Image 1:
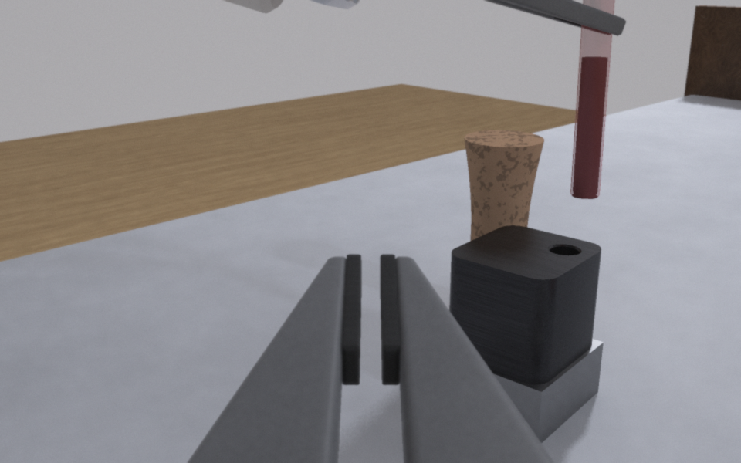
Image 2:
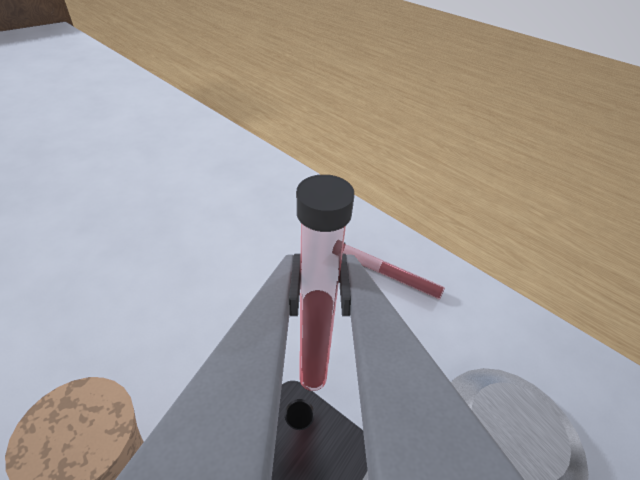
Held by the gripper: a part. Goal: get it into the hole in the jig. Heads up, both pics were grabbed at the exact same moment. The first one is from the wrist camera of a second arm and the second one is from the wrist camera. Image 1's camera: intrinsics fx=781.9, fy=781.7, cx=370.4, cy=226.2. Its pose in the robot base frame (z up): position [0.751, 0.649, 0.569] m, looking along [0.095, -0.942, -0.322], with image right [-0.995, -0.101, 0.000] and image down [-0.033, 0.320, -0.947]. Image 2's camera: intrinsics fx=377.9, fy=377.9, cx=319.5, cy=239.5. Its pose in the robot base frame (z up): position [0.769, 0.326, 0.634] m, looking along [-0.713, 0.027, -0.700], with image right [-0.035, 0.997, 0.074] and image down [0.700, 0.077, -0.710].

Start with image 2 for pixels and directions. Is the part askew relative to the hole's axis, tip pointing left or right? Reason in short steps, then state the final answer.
Tip at (313, 378)
50 mm back along its center line: (317, 312)
If it were straight, that would be at (322, 311)
The difference has a component of 4.5 px left
At about 2.97 px/mm, that's 4.5 / 2.97 = 1.5 mm
Its upper end leans asin(1.5 / 50) = 2° that way, so its tip points right
Final answer: right
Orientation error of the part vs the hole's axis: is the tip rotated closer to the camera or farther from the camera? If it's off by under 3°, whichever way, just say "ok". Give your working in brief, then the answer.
Tip at (313, 378)
50 mm back along its center line: (317, 312)
If it were straight, that would be at (322, 311)
The difference has a component of 1.8 px closer to the camera
At about 2.48 px/mm, that's 1.8 / 2.48 = 0.7 mm
Its upper end leans asin(0.7 / 50) = 1° that way, so its tip points farther from the camera
Final answer: ok
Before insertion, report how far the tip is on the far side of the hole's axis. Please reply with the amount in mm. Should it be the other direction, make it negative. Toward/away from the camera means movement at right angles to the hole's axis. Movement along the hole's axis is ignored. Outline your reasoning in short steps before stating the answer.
Image 2: tip at (313, 378), hole at (299, 414)
Image 1: tip at (584, 195), hole at (564, 249)
Let g be the gap along the axis, d the offset away from image 2's camera, and s the offset to the right in image 2
s ≈ 4.2 mm
In image 2 it looks 14.3 mm out along the axis: 0.35 g + 0.94 d - 0.03 s = 14.3
In image 1 it looks 22.8 mm out along the axis: 0.94 g + 0.04 d - 0.34 s = 22.8
Solving: g = 25.5 mm, d = 5.8 mm
Final answer: 5.8
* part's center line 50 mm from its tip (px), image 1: (593, 73)
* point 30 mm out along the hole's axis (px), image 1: (570, 182)
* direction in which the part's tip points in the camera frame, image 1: [0.01, 0.96, 0.29]
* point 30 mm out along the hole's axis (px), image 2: (302, 385)
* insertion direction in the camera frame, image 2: [-0.07, 0.71, 0.70]
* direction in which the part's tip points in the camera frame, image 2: [-0.04, 0.70, 0.71]
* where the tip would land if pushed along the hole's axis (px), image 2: (309, 402)
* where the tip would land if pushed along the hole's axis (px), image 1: (579, 253)
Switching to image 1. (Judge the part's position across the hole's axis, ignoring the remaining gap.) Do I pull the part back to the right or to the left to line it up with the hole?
left
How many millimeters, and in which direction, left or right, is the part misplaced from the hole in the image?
6.2 mm, right
